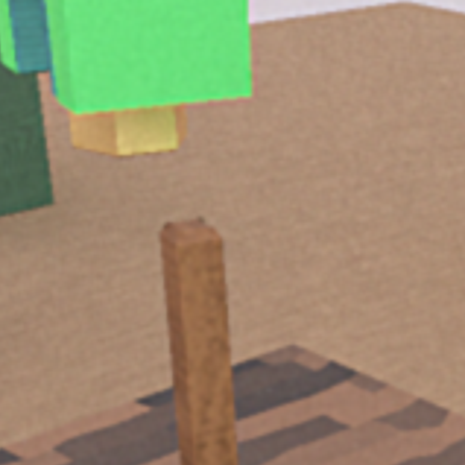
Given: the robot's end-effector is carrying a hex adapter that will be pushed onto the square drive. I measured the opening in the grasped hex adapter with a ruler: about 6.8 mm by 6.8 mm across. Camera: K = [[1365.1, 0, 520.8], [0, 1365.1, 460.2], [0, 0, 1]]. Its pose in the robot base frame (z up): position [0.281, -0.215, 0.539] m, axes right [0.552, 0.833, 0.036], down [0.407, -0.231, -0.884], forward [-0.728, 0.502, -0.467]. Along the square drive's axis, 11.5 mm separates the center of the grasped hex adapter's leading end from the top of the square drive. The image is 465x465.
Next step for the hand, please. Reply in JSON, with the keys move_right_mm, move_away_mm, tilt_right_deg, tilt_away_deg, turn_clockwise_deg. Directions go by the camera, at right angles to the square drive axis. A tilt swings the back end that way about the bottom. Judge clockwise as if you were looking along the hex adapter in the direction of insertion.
{"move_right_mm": 6.1, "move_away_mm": 2.6, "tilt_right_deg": 0, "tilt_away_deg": 0, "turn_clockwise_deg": 29}
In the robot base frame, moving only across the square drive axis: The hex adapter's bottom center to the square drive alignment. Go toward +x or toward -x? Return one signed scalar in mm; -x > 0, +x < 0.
0.5
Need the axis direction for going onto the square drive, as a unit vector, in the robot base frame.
[0.00, 0.00, -1.00]
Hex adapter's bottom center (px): x=131, y=142
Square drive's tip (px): x=190, y=224
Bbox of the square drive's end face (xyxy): [163, 216, 217, 233]
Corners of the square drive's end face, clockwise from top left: x=163, y=222, x=201, y=216, x=217, y=227, x=178, y=233
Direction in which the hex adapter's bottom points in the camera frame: [-0.04, 0.88, 0.47]
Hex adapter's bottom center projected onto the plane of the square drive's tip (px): x=140, y=233
